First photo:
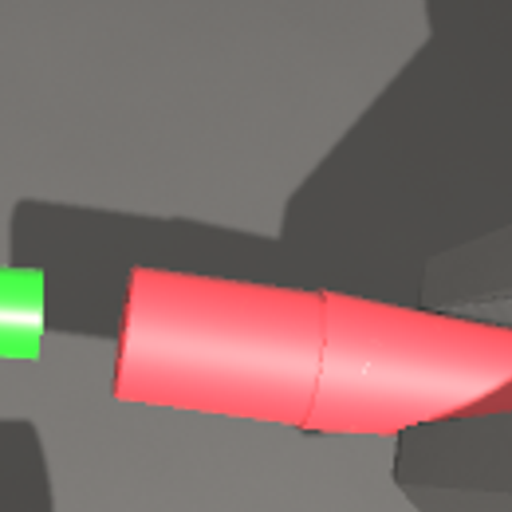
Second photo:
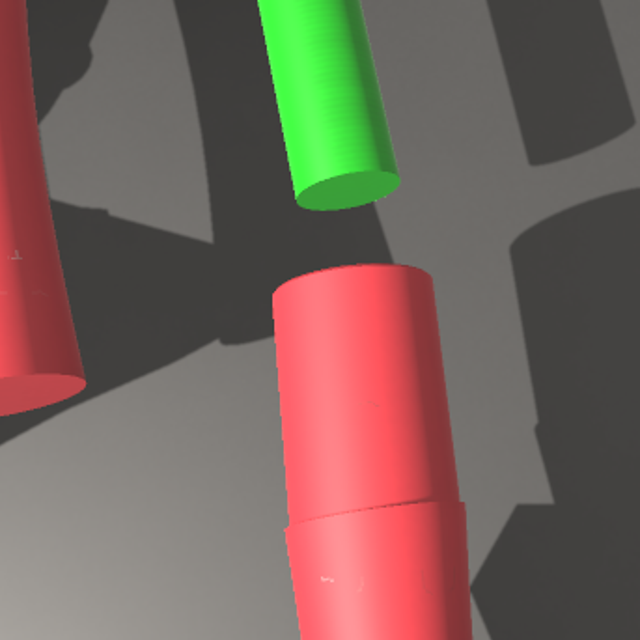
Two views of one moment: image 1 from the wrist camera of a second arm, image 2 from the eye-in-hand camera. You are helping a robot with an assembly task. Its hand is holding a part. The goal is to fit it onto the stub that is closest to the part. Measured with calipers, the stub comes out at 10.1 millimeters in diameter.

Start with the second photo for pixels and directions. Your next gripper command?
Swing the part's rear end 5.5° right, pivoting on its leading end. Move the part 1.4 mm right. Then guide it straight on.
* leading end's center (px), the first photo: [122, 331]
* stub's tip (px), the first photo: [39, 314]
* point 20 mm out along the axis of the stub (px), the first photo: [216, 327]
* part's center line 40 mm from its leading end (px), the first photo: [476, 383]
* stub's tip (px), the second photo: [348, 191]
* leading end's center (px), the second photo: [353, 286]
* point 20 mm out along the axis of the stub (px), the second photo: [391, 393]
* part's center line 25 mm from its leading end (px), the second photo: [381, 563]
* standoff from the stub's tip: 9.3 mm
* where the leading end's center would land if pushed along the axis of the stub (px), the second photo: [334, 194]
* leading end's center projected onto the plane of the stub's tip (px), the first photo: [38, 325]
